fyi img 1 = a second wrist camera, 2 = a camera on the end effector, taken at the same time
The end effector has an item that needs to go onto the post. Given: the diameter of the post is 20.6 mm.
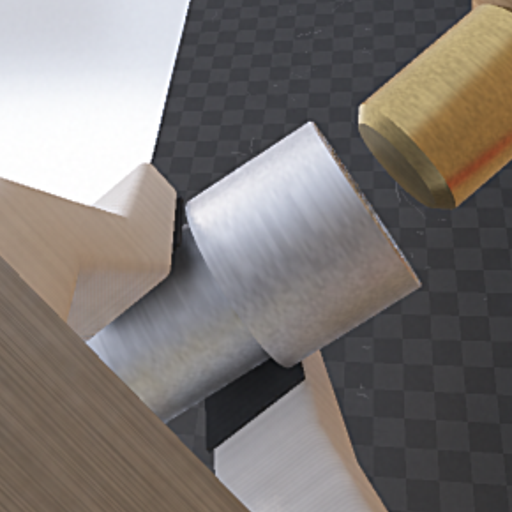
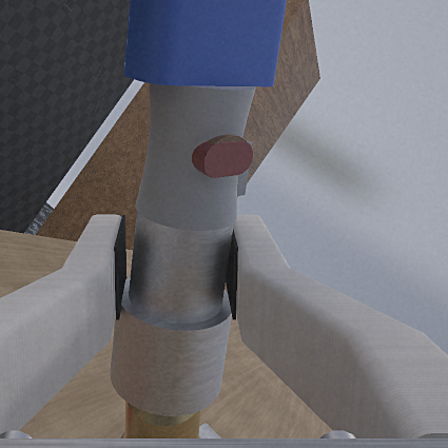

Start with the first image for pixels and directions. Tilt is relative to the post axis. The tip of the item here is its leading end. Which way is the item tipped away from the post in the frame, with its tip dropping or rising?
dropping

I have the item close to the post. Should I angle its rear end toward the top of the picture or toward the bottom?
Bottom

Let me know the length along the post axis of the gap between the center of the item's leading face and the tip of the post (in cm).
0.75

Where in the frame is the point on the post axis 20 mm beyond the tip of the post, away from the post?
[294, 251]

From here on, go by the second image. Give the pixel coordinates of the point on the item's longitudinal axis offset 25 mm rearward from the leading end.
[176, 286]

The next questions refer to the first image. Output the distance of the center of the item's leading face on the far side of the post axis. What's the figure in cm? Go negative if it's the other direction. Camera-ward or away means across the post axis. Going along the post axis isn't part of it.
-0.31

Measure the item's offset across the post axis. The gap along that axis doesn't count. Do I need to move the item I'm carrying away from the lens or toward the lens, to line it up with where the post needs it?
I need to move it away from the lens.

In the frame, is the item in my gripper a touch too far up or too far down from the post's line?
down

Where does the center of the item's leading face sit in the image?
[366, 201]

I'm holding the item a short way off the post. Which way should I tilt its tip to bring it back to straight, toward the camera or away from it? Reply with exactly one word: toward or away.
away

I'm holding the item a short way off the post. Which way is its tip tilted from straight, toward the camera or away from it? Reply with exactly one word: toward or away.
toward

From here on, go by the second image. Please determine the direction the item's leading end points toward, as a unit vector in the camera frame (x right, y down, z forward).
[-0.11, 0.97, 0.22]

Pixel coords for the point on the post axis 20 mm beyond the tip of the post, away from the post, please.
[167, 328]

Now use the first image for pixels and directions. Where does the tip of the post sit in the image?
[395, 165]

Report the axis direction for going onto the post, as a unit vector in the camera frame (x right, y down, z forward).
[0.77, -0.64, 0.08]

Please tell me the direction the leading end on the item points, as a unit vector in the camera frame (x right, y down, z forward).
[0.82, -0.55, -0.12]

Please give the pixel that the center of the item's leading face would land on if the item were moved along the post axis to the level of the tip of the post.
[404, 168]

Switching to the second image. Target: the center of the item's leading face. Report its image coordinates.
[165, 375]

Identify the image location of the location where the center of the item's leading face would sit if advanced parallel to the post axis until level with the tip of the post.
[164, 396]

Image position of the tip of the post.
[164, 385]
